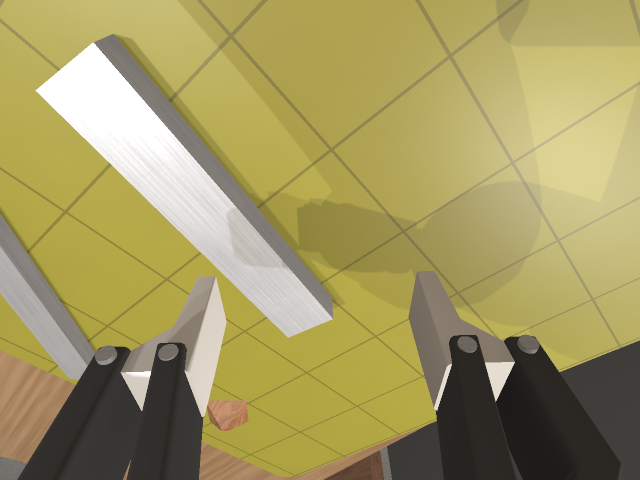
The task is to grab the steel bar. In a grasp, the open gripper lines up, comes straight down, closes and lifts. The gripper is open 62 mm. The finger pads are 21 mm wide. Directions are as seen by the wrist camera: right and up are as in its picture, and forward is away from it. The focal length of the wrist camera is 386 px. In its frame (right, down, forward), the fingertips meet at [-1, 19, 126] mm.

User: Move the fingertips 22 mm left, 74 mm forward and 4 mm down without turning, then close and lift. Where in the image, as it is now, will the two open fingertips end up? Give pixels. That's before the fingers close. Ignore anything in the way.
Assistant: [215, 285] and [335, 282]

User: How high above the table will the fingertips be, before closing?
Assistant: 12 mm

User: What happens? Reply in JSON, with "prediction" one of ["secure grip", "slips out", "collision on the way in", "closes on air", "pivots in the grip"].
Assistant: {"prediction": "pivots in the grip"}
